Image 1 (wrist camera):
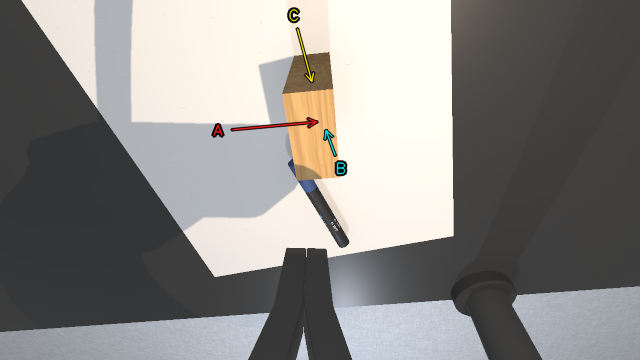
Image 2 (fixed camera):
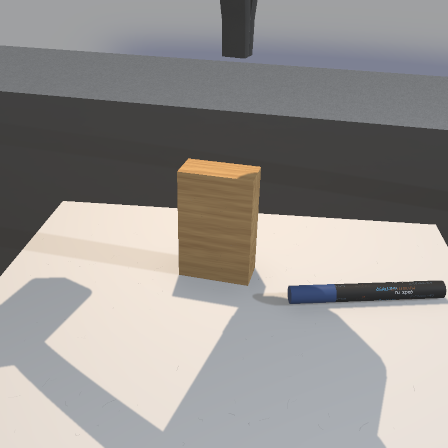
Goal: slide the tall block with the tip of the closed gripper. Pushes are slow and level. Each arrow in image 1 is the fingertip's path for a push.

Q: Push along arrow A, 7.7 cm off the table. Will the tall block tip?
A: Yes.
